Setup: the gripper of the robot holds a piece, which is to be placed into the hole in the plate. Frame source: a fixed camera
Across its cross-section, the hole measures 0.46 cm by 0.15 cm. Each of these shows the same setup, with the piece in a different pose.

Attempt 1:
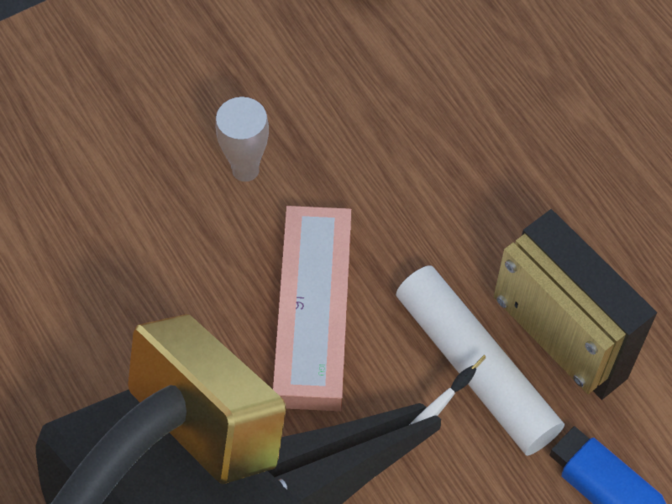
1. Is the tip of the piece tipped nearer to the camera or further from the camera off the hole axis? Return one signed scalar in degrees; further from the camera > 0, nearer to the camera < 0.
-10.1
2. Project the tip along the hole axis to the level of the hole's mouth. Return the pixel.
[532, 319]

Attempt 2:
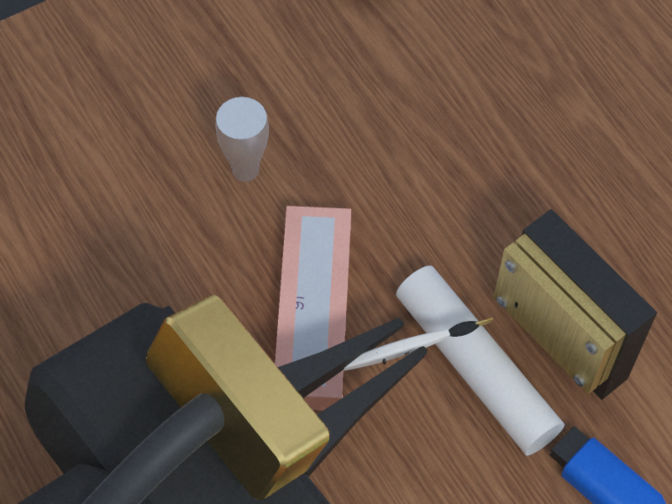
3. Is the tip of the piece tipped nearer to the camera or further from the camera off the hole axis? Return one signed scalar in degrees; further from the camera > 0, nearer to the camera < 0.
-3.1
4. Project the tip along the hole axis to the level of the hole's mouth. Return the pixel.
[516, 300]

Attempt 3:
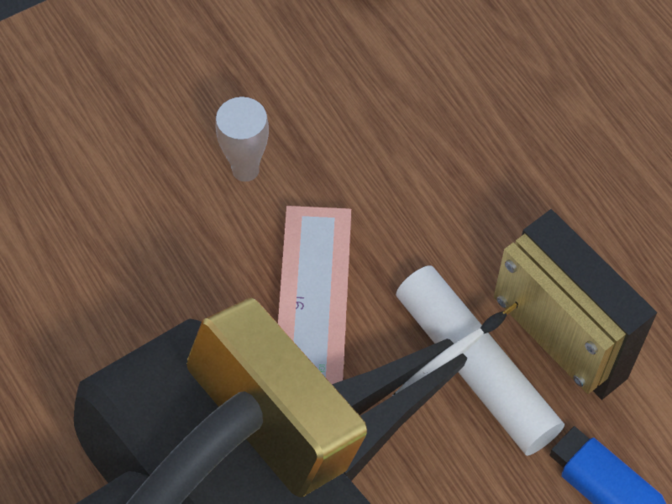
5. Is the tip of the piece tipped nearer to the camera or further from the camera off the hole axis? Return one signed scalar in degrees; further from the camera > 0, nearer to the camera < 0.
0.0
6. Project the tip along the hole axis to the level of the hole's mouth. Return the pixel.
[516, 304]

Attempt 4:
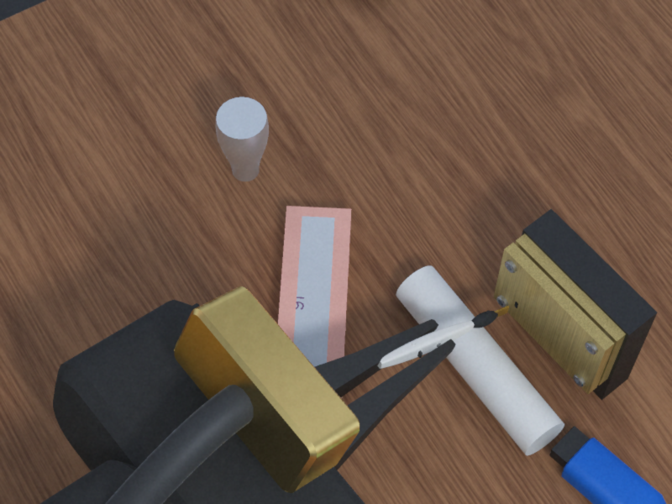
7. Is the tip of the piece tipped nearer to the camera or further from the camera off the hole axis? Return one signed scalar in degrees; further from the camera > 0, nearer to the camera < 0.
14.4
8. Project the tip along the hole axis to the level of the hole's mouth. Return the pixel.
[517, 301]

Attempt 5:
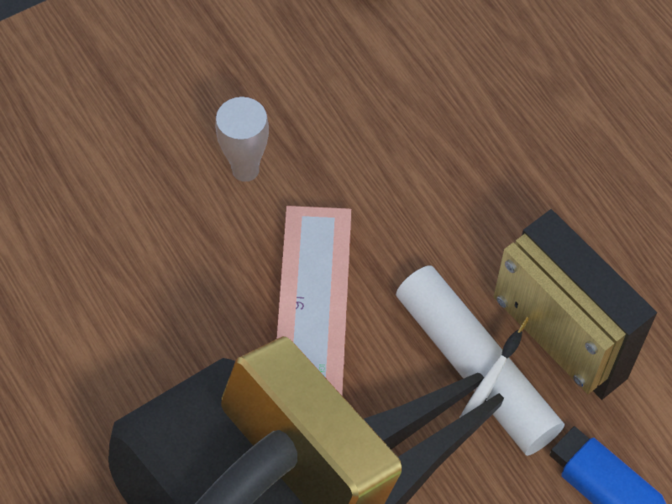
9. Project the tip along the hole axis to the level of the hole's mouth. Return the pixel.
[528, 317]

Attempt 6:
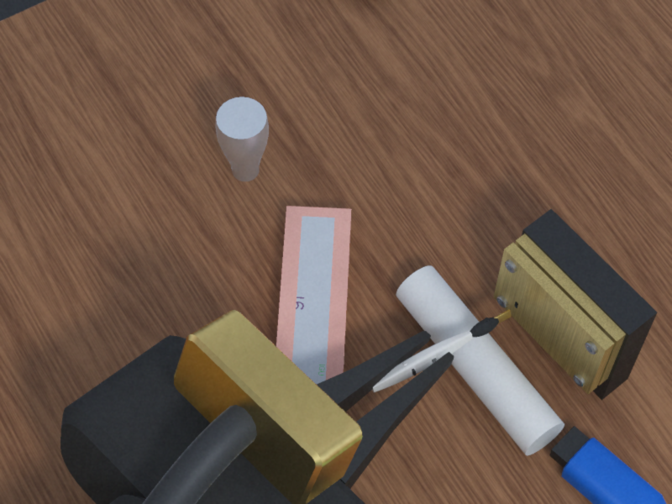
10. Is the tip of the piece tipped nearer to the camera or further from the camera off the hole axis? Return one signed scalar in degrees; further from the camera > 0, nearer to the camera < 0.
-2.5
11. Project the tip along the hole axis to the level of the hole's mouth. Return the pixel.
[520, 305]
